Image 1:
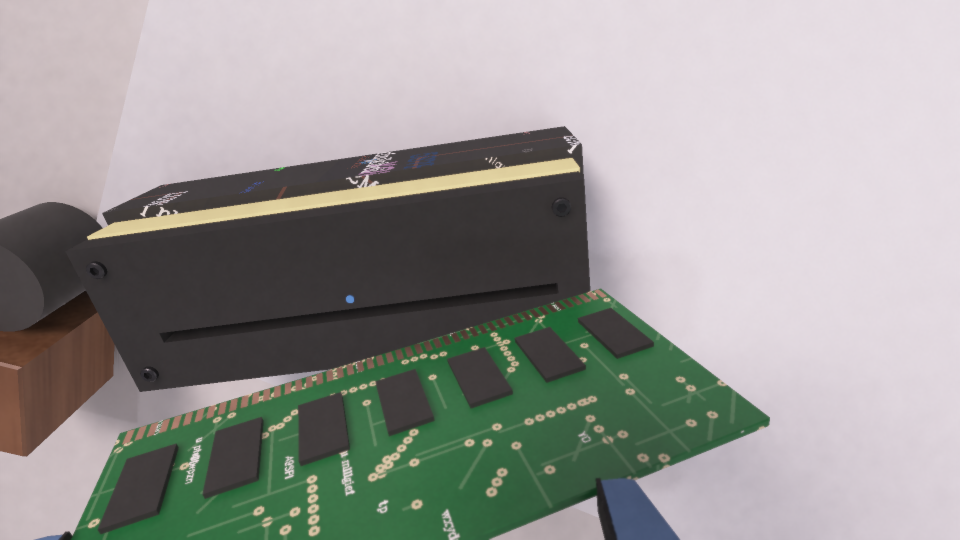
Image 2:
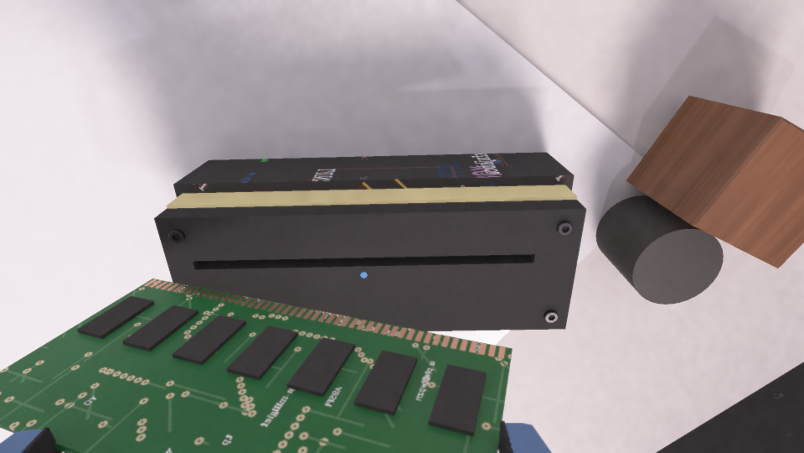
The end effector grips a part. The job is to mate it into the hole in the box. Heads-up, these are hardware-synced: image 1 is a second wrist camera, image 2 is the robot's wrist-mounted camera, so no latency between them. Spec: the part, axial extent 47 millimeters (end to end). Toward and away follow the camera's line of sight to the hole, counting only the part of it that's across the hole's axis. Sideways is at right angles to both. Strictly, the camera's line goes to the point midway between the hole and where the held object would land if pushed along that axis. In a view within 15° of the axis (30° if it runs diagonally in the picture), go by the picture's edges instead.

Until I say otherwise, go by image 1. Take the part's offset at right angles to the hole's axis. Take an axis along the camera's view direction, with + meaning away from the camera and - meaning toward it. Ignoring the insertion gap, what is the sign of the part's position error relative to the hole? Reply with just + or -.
-
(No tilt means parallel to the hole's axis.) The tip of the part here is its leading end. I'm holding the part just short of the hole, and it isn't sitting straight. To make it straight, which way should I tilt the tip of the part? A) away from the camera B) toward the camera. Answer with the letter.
B
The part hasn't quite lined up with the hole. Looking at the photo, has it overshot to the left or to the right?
It has overshot to the right.
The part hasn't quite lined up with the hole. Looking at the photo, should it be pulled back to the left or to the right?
It should be pulled back to the left.
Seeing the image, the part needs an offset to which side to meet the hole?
The left
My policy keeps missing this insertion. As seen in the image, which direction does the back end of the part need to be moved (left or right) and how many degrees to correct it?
Left, 16 degrees
